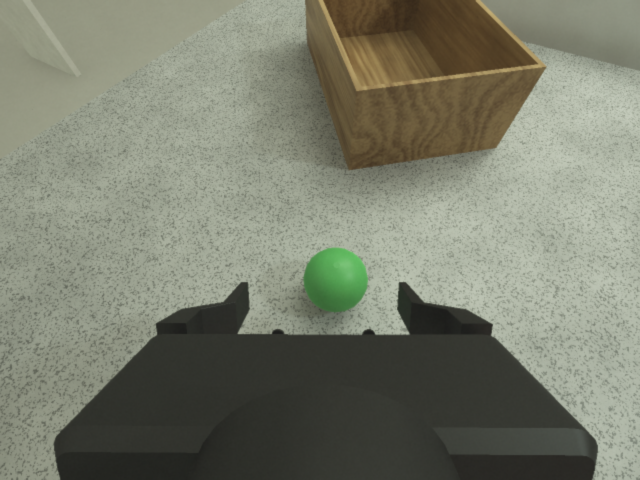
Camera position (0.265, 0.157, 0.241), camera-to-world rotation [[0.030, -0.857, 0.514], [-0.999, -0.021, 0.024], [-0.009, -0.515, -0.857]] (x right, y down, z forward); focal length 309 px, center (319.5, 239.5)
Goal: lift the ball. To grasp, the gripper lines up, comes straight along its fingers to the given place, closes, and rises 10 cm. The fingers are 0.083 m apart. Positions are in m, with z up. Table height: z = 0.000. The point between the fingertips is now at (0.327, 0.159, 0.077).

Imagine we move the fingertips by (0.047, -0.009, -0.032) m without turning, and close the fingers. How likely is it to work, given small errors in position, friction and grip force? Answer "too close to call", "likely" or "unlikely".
too close to call
